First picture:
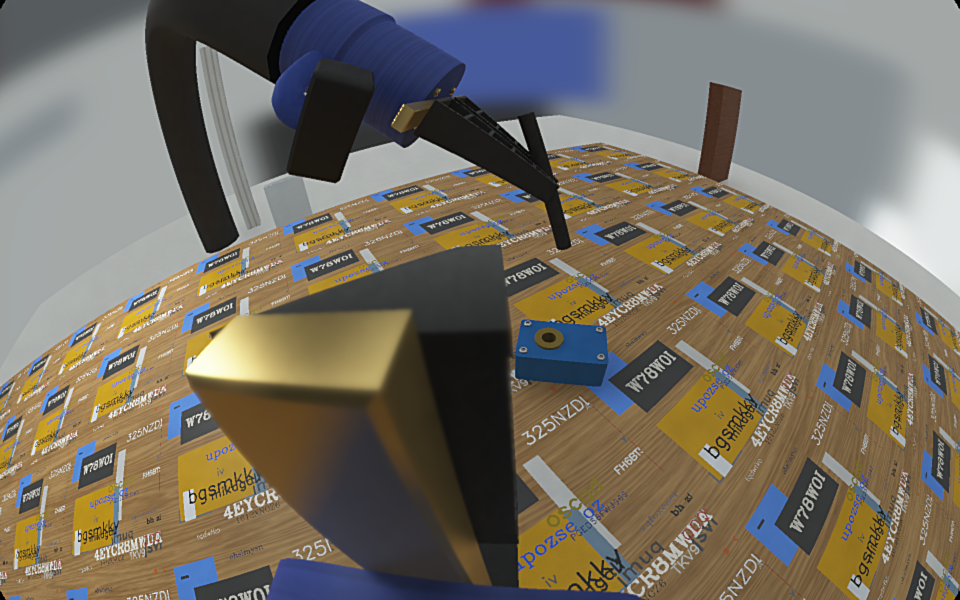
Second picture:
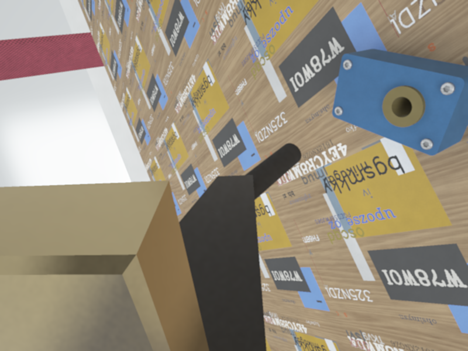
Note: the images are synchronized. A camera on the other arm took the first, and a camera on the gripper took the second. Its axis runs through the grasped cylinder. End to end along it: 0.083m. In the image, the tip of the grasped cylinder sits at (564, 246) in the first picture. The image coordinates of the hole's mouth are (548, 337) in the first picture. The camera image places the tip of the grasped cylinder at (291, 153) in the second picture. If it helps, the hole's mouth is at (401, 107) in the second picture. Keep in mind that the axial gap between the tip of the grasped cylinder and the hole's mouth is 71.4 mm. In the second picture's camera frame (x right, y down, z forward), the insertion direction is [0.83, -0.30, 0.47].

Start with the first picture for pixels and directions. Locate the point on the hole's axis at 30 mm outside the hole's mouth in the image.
(552, 305)
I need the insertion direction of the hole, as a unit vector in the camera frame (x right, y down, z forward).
[0.06, 0.79, 0.62]
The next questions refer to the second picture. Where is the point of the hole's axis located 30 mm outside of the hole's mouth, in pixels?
(365, 120)
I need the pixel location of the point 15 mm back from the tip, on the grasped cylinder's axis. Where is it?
(272, 168)
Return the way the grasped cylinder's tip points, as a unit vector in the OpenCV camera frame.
[0.63, -0.45, 0.63]
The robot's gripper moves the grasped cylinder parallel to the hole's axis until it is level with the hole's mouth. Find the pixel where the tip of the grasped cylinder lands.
(389, 116)
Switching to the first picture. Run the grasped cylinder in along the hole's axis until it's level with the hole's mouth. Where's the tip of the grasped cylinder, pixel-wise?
(556, 331)
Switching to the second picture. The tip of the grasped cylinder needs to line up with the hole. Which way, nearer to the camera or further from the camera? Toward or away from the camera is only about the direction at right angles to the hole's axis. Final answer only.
Nearer
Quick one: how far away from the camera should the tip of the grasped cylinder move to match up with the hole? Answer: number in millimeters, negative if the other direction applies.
-8
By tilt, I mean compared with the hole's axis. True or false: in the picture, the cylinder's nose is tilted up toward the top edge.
True
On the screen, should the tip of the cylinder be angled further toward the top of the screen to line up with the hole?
No
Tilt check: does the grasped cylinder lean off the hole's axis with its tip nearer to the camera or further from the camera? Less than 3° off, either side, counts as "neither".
Further
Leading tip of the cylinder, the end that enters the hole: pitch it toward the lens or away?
Toward the lens
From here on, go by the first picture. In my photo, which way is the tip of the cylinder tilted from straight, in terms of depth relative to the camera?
Toward the camera
